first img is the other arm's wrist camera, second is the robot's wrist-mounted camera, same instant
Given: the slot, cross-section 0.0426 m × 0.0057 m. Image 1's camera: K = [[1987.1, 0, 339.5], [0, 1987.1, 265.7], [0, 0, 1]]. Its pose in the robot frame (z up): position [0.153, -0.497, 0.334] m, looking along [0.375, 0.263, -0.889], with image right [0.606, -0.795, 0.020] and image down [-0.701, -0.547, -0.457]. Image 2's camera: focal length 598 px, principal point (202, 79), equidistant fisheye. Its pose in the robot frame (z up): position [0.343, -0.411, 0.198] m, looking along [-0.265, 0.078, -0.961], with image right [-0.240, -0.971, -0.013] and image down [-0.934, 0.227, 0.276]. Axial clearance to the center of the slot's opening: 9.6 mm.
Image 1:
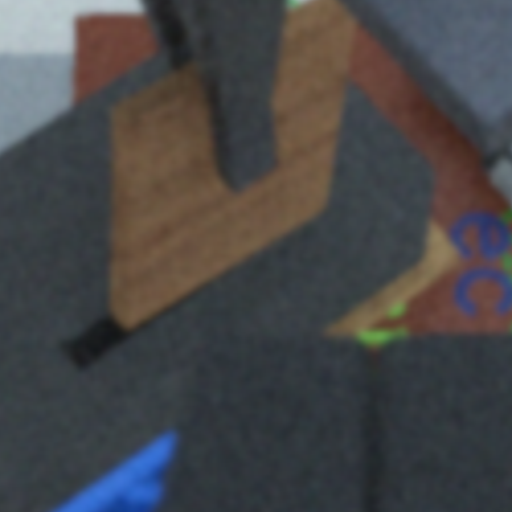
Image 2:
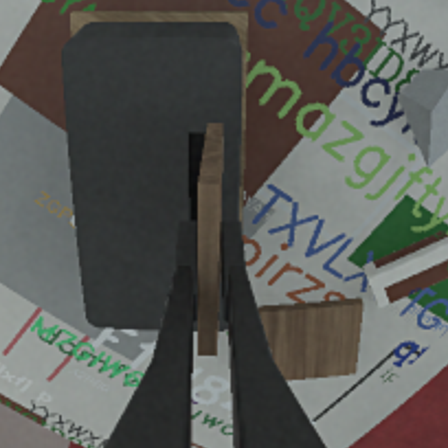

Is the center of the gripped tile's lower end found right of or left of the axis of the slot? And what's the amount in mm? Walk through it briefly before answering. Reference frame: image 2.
Leading end at (214, 191), slot at (198, 196)
Gap along the axis ≈ 9.6 mm
Pushed straight in, it lands at (214, 177)
Its miss has a component of 15.7 px right
Scale that way ≈ 3.21 px/mm
Offset = 15.7 / 3.21 = 4.9 mm
=> Right, 4.9 mm
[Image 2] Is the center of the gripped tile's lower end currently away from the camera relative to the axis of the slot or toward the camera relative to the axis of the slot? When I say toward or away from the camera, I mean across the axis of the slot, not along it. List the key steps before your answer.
Image 2: leading end at (214, 191), slot at (198, 196)
Image 1: leading end at (220, 259), slot at (172, 287)
Let g be the gap along the axis, d the offset away from image 2's camera, and s the offset to the right in image 2
s ≈ 4.9 mm
In image 2 it looks -1.8 mm out along the axis: 0.46 g + 0.89 d - 0.03 s = -1.8
In image 1 it looks 3.6 mm out along the axis: 0.45 g - 0.45 d - 0.77 s = 3.6
Solving: g = 9.6 mm, d = -6.8 mm
=> Toward
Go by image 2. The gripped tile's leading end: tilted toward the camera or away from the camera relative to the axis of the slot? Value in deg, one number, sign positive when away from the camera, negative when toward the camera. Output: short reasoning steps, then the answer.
If it were straight, the gripped tile would be seen about 27° from end-on
It's seen about 19° from end-on
Its rear end leans 27 - 19 = 8° toward the camera, so its leading end points away from the camera
=> 8
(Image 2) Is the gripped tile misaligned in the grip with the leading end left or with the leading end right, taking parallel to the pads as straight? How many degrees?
Right, 3°
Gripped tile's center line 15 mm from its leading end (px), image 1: (225, 208)
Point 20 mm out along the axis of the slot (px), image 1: (166, 231)
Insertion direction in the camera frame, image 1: [-0.02, 0.46, 0.89]
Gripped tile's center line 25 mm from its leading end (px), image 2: (212, 223)
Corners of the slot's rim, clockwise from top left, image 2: (188, 133), (207, 133), (207, 253), (189, 253)
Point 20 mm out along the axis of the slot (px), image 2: (197, 228)
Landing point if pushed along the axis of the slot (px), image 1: (222, 285)
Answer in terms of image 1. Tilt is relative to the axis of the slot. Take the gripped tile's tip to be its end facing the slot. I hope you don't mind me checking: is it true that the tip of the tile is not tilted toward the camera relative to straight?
No
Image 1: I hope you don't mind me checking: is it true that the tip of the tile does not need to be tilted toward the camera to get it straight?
Yes
